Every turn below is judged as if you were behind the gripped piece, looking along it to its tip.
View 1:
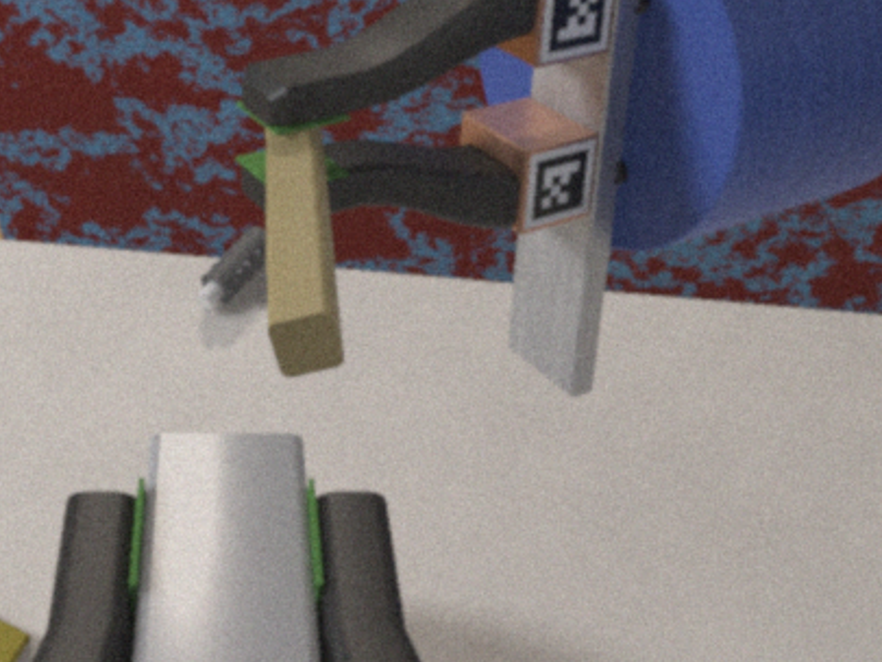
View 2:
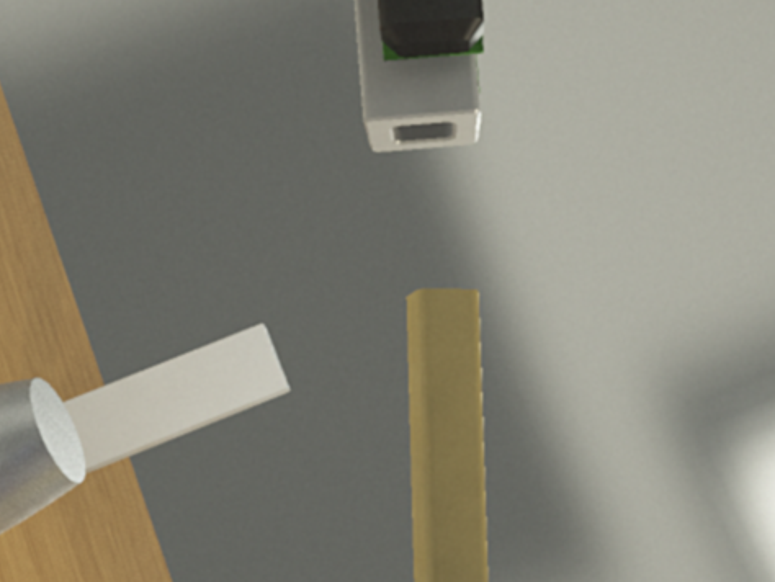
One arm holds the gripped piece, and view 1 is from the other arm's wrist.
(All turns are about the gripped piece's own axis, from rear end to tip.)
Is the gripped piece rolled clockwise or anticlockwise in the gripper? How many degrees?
Clockwise, 16°

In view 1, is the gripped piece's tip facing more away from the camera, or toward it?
Toward

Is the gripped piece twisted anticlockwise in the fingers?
No
